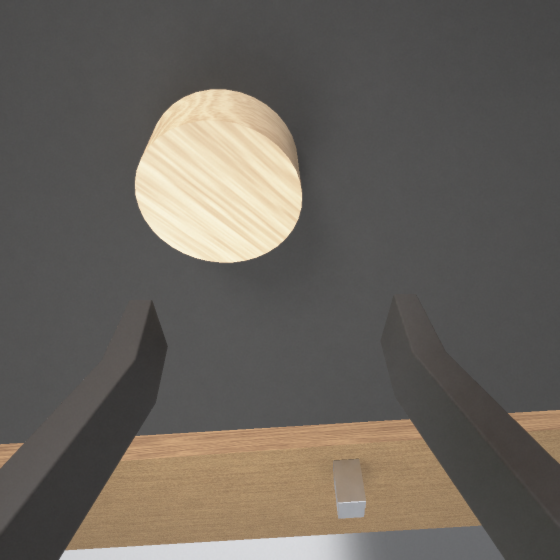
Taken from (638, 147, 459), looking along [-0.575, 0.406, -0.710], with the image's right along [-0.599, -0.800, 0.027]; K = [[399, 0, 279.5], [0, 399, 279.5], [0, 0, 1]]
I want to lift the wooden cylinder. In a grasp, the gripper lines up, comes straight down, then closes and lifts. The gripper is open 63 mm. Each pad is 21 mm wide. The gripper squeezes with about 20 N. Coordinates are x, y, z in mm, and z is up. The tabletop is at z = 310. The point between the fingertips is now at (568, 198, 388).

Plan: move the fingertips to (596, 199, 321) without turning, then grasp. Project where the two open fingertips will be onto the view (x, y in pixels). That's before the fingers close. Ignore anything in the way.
(134, 142) and (309, 139)

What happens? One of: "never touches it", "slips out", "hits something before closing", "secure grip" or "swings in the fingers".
secure grip

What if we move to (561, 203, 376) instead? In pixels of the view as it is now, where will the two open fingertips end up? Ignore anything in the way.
(174, 313) and (374, 308)

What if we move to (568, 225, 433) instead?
(42, 528) and (321, 519)

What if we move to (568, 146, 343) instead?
(306, 139) and (510, 136)

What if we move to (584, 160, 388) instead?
(226, 217) and (515, 212)
